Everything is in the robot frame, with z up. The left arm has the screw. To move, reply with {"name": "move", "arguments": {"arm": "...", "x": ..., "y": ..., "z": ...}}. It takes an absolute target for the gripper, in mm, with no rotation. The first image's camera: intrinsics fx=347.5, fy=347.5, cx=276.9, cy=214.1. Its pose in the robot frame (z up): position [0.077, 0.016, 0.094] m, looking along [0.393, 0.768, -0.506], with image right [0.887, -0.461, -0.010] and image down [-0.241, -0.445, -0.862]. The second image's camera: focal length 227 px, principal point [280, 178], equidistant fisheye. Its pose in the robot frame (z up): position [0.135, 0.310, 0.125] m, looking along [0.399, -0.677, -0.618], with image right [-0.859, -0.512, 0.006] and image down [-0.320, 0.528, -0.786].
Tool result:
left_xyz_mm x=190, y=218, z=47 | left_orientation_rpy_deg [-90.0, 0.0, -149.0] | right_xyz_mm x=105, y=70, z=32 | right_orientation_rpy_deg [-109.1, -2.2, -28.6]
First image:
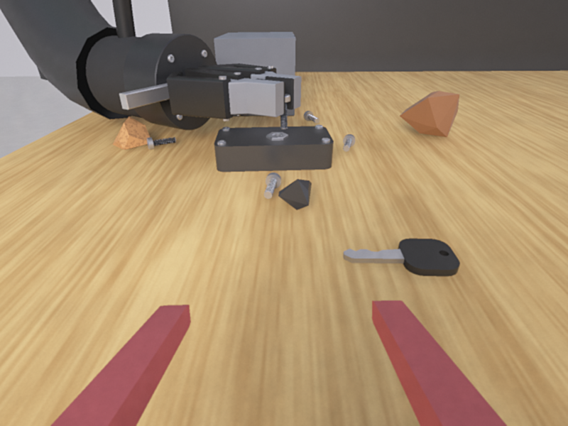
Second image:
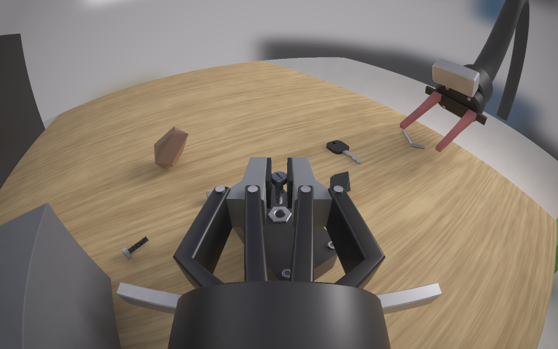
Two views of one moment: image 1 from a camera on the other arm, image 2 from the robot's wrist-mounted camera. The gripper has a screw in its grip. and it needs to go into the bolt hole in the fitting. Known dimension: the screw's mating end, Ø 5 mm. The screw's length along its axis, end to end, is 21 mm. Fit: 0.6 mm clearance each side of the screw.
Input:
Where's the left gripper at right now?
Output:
x=190, y=218, z=47

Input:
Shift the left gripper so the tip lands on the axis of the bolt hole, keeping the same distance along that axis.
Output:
{"name": "move", "arguments": {"arm": "left", "x": 187, "y": 222, "z": 47}}

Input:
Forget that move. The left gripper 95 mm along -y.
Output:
{"name": "move", "arguments": {"arm": "left", "x": 190, "y": 123, "z": 47}}
